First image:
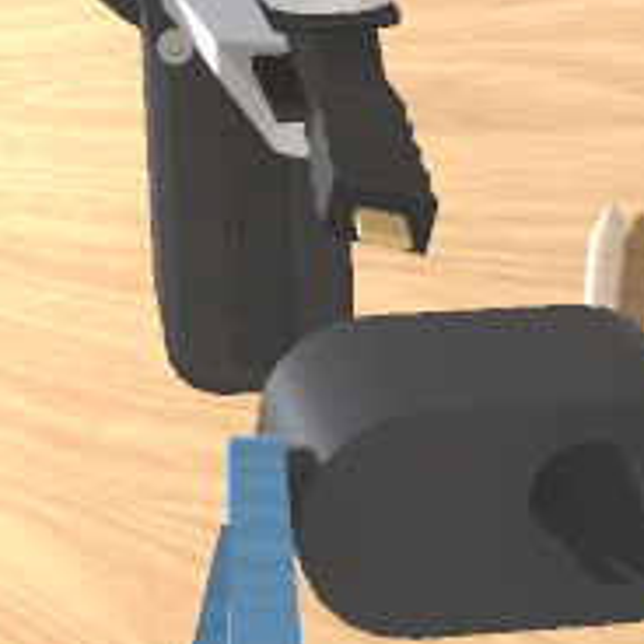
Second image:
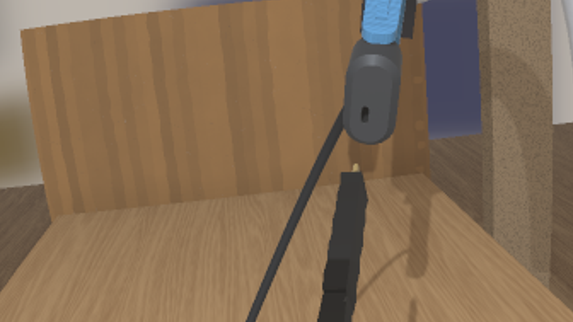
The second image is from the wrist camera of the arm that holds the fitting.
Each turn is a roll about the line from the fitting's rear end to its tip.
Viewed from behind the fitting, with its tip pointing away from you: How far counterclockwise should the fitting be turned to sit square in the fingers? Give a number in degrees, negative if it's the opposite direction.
-14.8

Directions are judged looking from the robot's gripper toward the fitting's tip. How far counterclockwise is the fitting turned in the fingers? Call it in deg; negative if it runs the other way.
14.8

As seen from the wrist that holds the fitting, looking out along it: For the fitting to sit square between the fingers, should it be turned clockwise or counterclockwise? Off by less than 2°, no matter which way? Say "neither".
Clockwise
